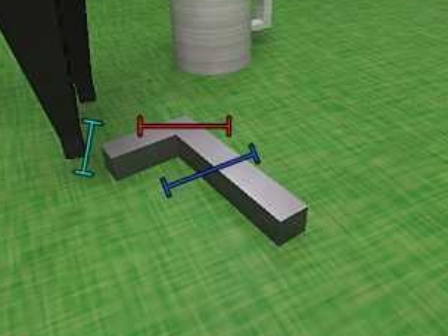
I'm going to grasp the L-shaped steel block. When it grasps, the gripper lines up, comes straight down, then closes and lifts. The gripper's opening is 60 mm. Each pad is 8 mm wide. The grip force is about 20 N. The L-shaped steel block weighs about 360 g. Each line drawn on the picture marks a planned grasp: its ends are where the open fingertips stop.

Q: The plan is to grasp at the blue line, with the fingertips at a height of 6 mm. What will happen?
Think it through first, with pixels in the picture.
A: Open fingertips: (165, 187) and (254, 153)
Way in: clear.
The fingers overlap it by 11 mm from their tips.
Width at the pads: 17 mm
Once gripped, the pads press on it head-on.
Weight: about 360 g
Center of mass: (200, 164), 9 mm horizontally from the middle of where it's gripped
The pads can hold that.
Answer: It's held firmly, and lifts cleanly.
